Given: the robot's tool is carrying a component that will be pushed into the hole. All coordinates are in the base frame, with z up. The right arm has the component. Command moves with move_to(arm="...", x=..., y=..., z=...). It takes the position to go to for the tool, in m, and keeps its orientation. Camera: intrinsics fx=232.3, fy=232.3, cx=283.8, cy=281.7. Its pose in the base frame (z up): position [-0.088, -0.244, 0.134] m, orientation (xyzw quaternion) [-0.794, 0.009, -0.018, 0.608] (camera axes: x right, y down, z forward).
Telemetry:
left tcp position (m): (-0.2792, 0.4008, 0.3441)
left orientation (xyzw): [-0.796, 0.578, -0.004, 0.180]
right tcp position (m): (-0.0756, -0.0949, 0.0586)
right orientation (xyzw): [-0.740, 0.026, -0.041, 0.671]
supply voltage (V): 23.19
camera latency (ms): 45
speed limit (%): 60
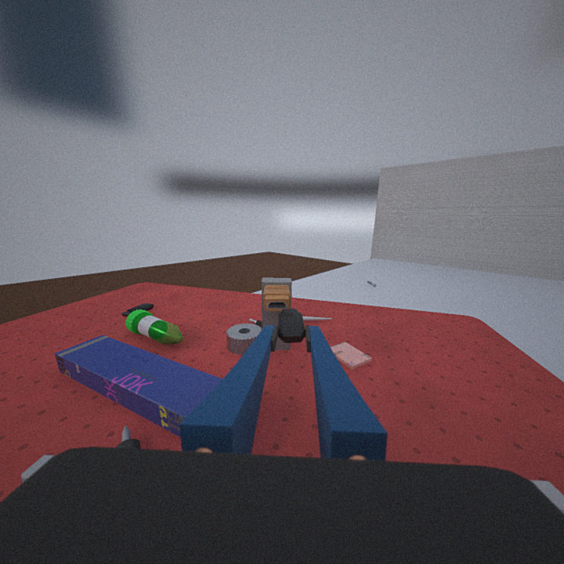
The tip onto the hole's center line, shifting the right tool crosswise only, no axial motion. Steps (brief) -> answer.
Now at (-0.0756, -0.0949, 0.0586)
Move by (-0.0106, 0.0000, 0.0042)
x: -0.0756 - 0.0106 = -0.0862
y: -0.0949 + 0.0000 = -0.0949
z: 0.0586 + 0.0042 = 0.0628
Final answer: move_to(arm="right", x=-0.0862, y=-0.0949, z=0.0628)
